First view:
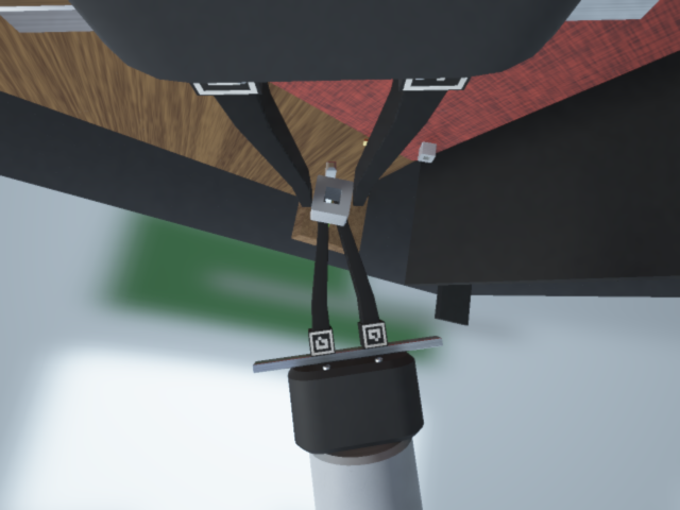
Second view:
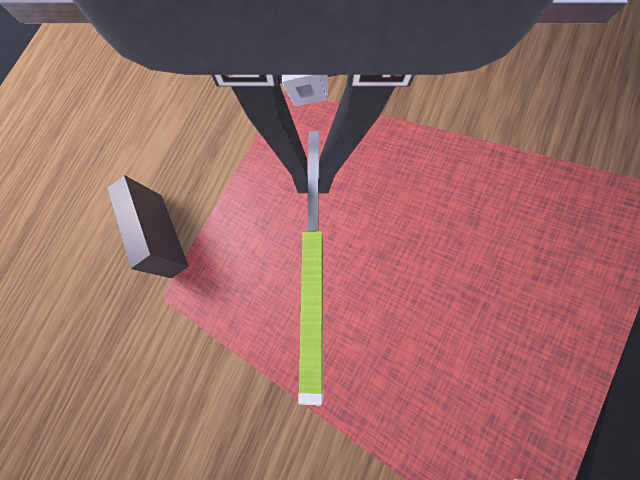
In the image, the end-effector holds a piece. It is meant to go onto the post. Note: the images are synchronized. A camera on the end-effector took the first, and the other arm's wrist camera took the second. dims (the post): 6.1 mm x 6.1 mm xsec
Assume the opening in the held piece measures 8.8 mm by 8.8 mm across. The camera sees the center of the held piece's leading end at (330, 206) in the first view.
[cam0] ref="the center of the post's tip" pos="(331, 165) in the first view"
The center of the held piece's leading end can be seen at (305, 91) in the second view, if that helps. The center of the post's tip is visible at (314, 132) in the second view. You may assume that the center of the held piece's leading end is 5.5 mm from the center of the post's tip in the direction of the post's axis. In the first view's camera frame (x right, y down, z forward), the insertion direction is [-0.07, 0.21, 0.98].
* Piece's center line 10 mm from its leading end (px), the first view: (331, 201)
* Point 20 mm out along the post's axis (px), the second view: (314, 106)
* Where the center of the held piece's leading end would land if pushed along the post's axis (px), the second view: (305, 99)
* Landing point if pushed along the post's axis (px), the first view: (329, 209)
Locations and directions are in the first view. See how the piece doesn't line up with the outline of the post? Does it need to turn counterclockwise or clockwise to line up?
counterclockwise
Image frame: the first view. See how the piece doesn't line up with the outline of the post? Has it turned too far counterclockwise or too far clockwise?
clockwise
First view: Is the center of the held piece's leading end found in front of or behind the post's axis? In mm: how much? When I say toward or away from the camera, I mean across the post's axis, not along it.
29.5 mm in front
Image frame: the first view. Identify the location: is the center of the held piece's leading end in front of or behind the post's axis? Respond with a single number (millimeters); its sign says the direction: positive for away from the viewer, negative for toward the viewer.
-29.5
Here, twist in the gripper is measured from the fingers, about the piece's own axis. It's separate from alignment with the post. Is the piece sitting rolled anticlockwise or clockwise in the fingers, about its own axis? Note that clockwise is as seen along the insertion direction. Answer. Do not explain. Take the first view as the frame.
Clockwise
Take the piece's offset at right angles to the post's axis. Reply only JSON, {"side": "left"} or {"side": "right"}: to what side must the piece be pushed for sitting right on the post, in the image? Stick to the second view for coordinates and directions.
{"side": "right"}
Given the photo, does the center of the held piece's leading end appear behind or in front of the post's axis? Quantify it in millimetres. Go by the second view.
29.2 mm in front
